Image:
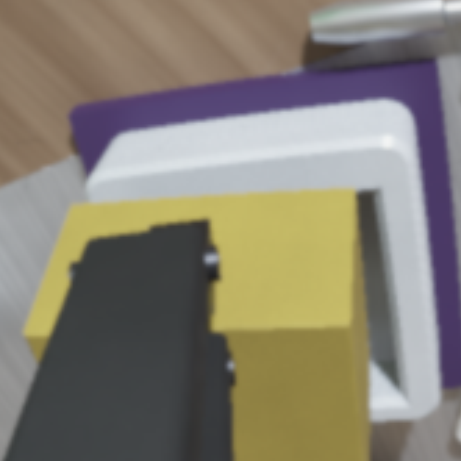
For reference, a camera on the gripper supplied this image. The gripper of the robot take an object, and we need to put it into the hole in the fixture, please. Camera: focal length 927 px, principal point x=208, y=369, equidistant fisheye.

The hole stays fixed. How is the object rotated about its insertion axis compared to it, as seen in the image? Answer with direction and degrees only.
clockwise 4 degrees

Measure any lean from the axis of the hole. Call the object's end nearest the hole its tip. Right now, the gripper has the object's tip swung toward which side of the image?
Left

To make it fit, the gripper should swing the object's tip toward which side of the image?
Right

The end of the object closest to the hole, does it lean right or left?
It leans left.

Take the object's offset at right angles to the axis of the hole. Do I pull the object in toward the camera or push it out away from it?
Push it out away from the camera, 13.3 mm.

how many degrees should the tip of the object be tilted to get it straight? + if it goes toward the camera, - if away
-9°

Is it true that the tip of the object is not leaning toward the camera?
No

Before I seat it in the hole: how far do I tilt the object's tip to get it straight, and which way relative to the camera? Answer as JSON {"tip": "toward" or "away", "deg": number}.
{"tip": "away", "deg": 9}

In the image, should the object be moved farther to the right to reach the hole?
Yes

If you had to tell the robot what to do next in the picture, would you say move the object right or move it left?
I'd say move it right.
